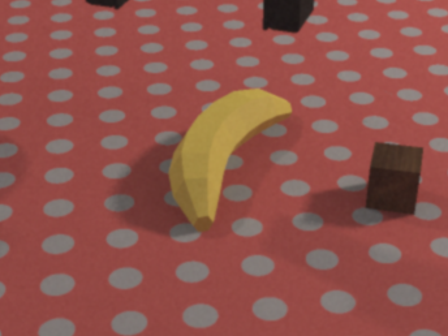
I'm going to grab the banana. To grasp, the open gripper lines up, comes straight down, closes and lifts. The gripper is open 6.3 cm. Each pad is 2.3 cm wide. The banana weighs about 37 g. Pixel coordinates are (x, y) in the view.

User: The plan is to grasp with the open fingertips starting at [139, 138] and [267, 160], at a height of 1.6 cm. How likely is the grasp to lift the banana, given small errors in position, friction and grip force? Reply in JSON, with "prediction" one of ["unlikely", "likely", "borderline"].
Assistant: {"prediction": "borderline"}
